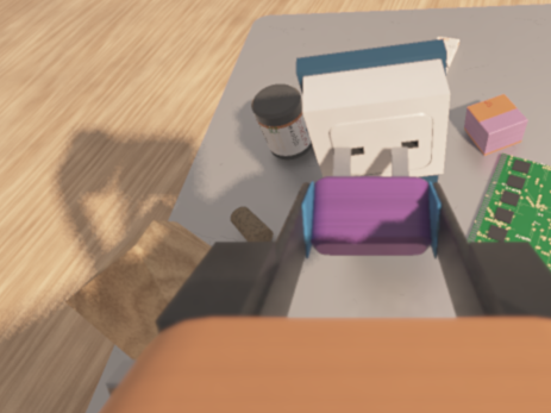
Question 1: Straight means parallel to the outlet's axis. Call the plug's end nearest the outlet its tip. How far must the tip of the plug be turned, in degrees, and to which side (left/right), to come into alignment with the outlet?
5 degrees, left
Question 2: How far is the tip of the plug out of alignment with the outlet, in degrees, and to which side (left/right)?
5 degrees, right
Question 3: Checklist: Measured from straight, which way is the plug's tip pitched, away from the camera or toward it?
The tip is pitched 10° toward the camera.
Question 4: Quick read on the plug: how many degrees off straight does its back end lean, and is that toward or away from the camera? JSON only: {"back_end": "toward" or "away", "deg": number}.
{"back_end": "away", "deg": 10}
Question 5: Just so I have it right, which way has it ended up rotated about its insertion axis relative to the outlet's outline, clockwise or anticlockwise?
Clockwise
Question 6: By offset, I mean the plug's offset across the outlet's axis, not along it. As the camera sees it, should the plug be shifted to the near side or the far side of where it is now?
the far side
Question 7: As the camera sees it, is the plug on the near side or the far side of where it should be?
the near side
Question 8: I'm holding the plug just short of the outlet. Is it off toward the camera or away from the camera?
It's off toward the camera.
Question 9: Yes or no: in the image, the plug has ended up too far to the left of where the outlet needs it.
Yes
